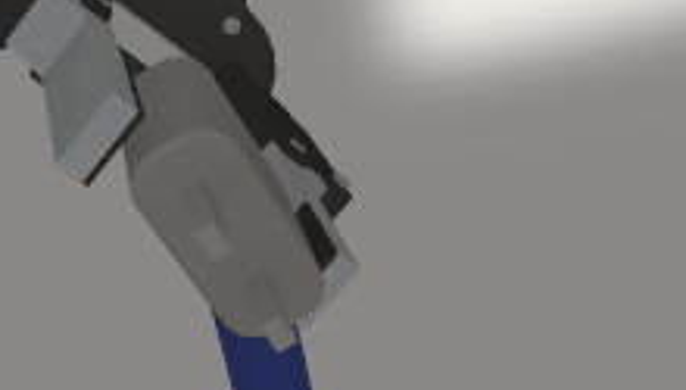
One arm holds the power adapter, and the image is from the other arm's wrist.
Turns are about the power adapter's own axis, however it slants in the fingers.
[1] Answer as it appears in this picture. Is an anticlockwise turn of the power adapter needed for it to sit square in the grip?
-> yes
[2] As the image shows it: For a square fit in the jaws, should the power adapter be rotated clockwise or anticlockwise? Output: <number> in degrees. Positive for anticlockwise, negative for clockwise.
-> 20
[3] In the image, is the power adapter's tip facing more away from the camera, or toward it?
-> toward
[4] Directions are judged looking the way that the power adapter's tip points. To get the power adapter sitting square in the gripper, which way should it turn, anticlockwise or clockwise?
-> clockwise
